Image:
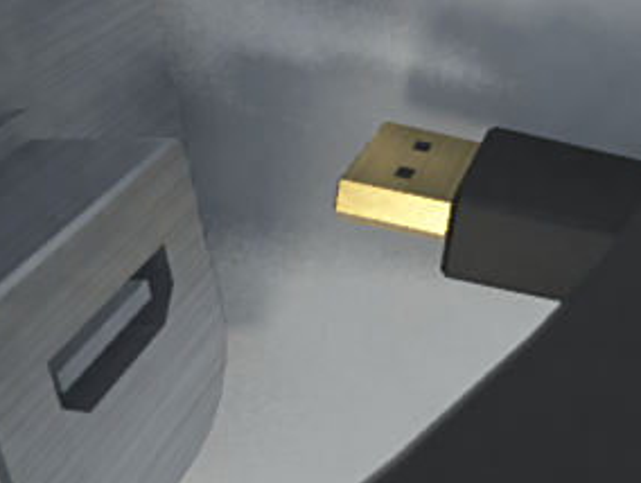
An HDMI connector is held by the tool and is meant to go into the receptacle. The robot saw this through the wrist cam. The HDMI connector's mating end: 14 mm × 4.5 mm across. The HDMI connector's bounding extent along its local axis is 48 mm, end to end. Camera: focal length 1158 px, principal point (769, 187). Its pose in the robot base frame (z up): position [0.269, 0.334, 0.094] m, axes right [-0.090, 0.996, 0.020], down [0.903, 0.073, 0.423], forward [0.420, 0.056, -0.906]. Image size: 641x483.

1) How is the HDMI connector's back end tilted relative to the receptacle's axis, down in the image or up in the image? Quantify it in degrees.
13 deg down
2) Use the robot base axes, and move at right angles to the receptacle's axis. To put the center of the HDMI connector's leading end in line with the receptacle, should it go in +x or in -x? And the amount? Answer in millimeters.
1 mm -x
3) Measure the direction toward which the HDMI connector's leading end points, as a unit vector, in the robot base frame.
[-0.18, -0.98, 0.01]
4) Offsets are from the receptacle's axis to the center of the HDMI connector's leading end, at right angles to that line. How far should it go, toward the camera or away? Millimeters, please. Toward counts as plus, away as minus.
+23 mm
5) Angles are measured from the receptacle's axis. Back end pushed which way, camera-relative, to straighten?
Toward the camera.
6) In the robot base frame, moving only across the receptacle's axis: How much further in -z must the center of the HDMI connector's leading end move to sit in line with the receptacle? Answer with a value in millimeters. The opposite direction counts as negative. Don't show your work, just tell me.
-26
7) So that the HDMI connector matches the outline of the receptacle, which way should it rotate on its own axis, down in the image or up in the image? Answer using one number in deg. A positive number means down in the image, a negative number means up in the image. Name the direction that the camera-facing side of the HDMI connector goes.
3
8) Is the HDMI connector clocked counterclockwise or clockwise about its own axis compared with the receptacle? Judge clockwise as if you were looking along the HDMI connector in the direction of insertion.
clockwise
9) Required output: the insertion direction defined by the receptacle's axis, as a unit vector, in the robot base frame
[0.09, -1.00, 0.00]
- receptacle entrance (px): (120, 332)
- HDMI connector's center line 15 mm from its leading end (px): (535, 211)
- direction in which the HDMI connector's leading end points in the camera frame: [-0.96, -0.23, -0.14]
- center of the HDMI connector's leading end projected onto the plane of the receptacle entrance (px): (273, 172)
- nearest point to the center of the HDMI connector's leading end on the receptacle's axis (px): (233, 331)
